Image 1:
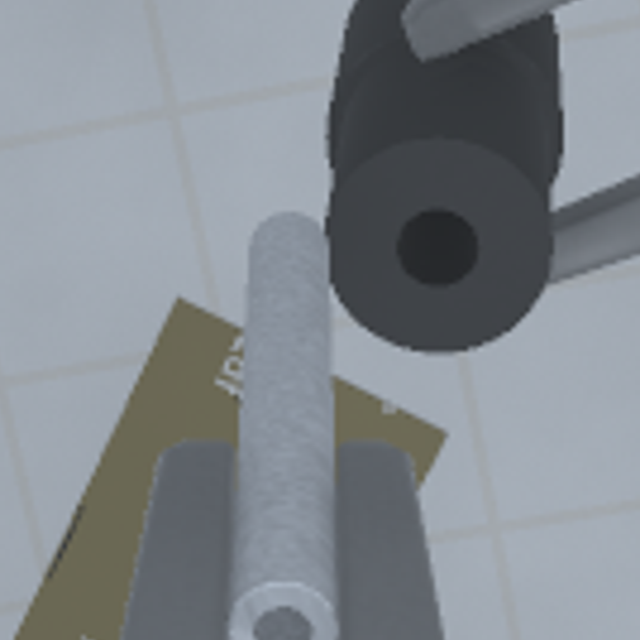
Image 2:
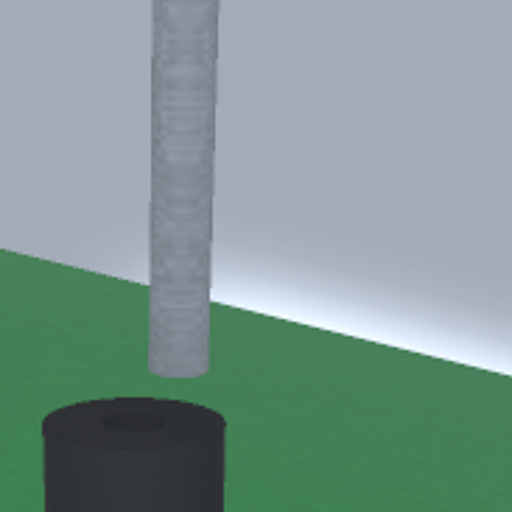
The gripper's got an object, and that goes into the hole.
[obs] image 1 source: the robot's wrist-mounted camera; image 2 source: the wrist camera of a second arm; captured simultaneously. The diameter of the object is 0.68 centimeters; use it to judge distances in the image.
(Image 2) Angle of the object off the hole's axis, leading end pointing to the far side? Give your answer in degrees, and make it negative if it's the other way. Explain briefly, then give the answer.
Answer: If it were straight, the object would be seen about 76° from end-on
It's seen about 71° from end-on
Its tail end leans 76 - 71 = 5° to the near side, so its leading end points to the far side
Answer: 5
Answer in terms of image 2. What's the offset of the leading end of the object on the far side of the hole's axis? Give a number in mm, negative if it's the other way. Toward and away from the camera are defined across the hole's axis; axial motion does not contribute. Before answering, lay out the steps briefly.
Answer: Image 2: leading end at (178,368), hole at (134,422)
Image 1: leading end at (289,249), hole at (437,248)
Let g be the gap along the axis, d the offset away from image 2's camera, and s the offset to the right in image 2
s ≈ 4.9 mm
In image 2 it looks 6.1 mm out along the axis: 0.96 g + 0.28 d = 6.1
In image 1 it looks -12.6 mm across the axis (right is positive): -0.93 d - 0.37 s = -12.6
Solving: g = 3.0 mm, d = 11.6 mm
Answer: 11.6
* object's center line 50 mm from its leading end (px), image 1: (285,516)
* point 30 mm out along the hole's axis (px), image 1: (427,402)
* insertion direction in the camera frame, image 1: [0.05, -0.47, 0.88]
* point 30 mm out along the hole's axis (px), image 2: (133,132)
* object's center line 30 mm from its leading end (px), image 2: (183,94)
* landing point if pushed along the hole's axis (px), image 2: (178,393)
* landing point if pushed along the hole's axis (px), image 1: (292,236)
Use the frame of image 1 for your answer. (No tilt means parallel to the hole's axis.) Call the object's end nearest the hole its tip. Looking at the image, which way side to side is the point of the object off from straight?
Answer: Left
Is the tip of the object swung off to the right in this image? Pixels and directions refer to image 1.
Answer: No.
